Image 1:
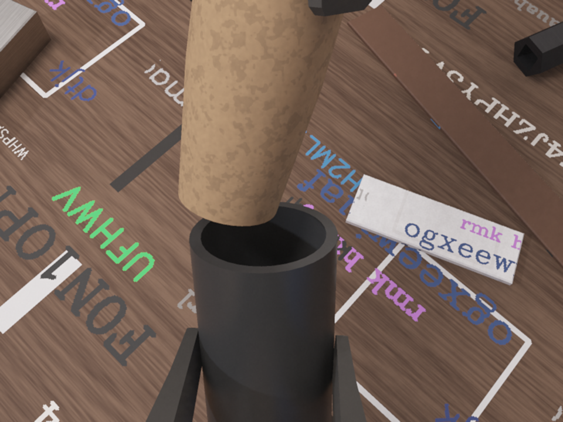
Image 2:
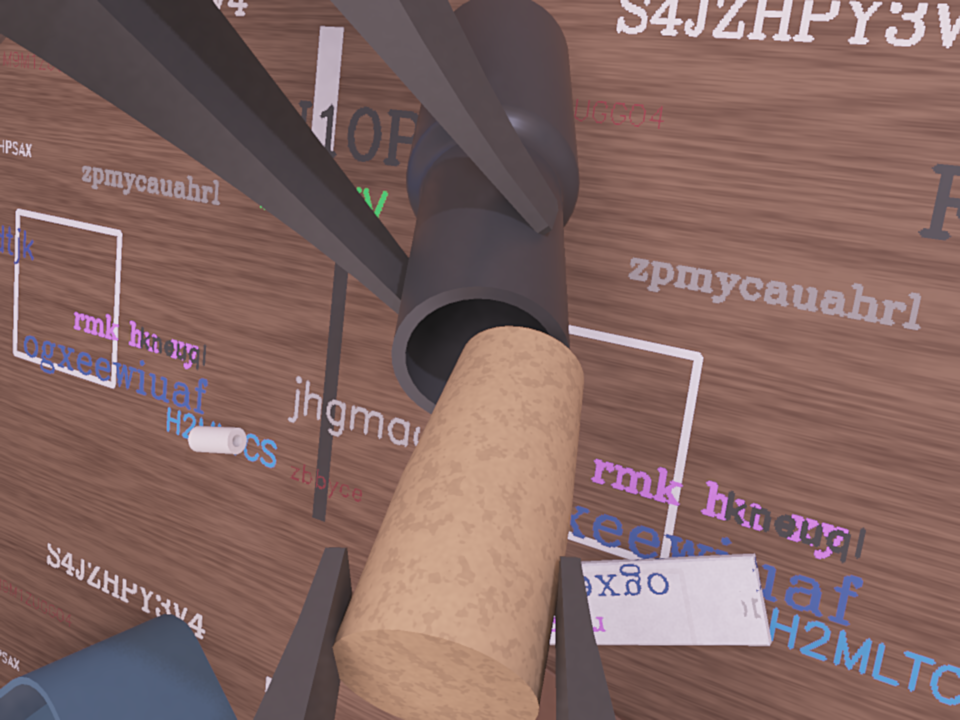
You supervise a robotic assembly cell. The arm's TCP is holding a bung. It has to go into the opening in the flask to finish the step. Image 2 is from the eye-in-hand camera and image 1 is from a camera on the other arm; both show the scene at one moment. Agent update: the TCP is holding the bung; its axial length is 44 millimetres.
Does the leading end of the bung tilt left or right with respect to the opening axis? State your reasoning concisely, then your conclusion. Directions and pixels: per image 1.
Leading end at (228, 199)
30 mm back along its center line: (266, 13)
If it were straight, that would be at (216, 6)
The difference has a component of 50.4 px right
At about 7.15 px/mm, that's 50.4 / 7.15 = 7.0 mm
Its back end leans asin(7.0 / 30) = 13° that way, so its leading end points left
So: Left
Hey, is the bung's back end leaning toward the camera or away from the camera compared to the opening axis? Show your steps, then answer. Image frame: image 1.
If it were straight, the bung would be seen about 65° from end-on
It's seen about 62° from end-on
Its back end leans 65 - 62 = 3° toward the camera, so its leading end points away from the camera
So: Toward
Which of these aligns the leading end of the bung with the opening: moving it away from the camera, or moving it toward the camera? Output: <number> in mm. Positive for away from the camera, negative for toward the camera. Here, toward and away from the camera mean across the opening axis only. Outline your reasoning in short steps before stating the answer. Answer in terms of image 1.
Image 1: leading end at (228, 199), opening at (263, 232)
Image 2: leading end at (521, 372), opening at (480, 361)
Let g be the gap along the axis, d the offset away from image 1's camera, and s the offset to the right in image 1
s ≈ -5.5 mm
In image 1 it looks 5.7 mm out along the axis: 0.88 g + 0.48 d + 0.02 s = 5.7
In image 2 it looks 5.4 mm across the axis (right is positive): 0.78 d - 0.63 s = 5.4
Solving: g = 5.2 mm, d = 2.5 mm
So: -2.5
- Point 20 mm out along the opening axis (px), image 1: (259, 115)
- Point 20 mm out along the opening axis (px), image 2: (473, 464)
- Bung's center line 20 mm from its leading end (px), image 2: (486, 495)
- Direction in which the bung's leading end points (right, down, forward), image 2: [0.23, -0.71, 0.67]
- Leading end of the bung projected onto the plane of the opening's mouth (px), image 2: (522, 348)
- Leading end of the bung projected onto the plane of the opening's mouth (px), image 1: (230, 227)
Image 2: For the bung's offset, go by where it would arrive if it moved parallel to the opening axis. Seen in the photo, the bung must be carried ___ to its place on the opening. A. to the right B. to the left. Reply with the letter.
B
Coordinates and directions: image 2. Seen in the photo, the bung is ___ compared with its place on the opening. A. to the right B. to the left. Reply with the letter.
A
